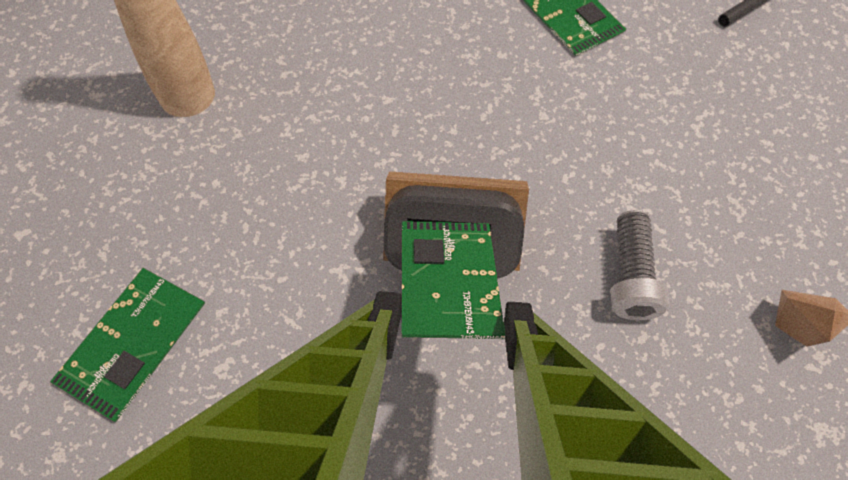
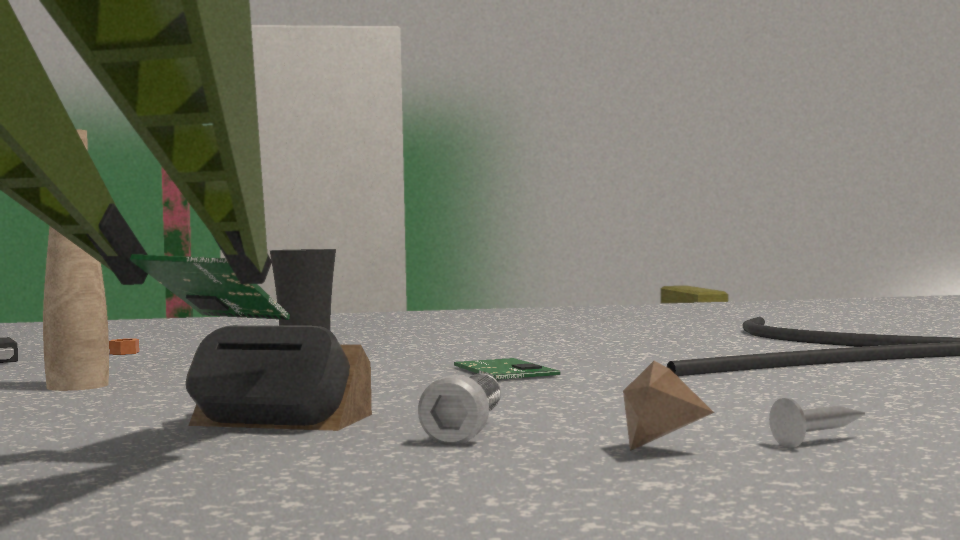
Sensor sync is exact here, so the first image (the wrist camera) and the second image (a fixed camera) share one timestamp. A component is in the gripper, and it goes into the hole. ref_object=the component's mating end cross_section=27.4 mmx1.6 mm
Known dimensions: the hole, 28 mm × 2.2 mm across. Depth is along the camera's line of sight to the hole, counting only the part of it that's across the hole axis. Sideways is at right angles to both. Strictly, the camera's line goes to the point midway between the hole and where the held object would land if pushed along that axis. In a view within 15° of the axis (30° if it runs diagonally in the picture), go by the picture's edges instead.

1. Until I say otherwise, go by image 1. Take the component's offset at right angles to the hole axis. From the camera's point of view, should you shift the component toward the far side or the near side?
The far side

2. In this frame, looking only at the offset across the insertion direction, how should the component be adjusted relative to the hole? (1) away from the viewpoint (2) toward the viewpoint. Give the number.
1

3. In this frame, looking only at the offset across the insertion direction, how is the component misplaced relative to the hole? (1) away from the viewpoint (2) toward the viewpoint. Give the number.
2

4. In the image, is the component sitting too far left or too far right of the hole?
Left

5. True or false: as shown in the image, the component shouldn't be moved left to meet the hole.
True

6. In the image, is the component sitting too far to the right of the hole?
No

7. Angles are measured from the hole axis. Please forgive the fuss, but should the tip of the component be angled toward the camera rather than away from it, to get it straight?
No

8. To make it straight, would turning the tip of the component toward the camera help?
No

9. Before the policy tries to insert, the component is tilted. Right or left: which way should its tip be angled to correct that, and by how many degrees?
Right, 6 degrees
